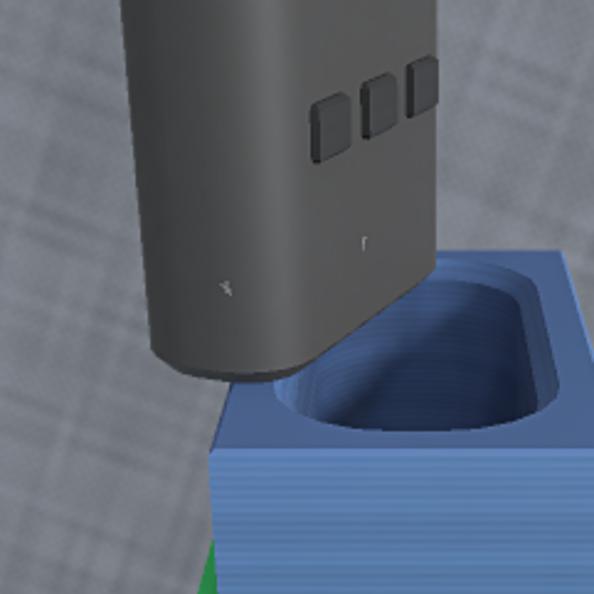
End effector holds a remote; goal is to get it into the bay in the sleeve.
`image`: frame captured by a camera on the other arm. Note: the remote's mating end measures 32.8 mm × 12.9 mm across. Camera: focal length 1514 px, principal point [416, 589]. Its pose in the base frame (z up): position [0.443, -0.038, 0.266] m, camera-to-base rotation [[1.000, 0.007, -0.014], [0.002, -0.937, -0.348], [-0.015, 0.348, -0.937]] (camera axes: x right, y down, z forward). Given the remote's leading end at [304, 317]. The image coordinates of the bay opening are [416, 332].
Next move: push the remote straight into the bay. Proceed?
No. Turn the remote 23° anticlockwise, as seen from its tail end. Shift the remote 8.9 mm to the right and 3.5 mm nearer to the camera. Then slide it straight in.
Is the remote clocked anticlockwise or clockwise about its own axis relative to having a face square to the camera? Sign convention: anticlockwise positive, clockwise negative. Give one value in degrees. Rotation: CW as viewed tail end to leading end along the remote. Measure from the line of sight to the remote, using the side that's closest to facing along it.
-27
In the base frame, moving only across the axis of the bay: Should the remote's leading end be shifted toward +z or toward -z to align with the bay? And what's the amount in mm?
+z, 2.9 mm
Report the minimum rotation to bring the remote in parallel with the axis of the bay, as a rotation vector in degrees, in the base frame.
[0, 0, 0]
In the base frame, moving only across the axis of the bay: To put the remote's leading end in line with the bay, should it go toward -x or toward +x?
+x
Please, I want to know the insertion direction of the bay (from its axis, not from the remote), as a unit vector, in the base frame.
[0.00, -0.99, -0.14]
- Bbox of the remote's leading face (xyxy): [174, 264, 418, 383]
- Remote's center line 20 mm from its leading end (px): [294, 57]
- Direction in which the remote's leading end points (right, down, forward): [0.00, 0.88, 0.48]
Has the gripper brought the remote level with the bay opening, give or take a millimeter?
Yes
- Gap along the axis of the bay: 0.2 mm
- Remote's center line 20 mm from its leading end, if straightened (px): [294, 57]
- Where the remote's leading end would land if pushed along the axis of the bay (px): [304, 319]
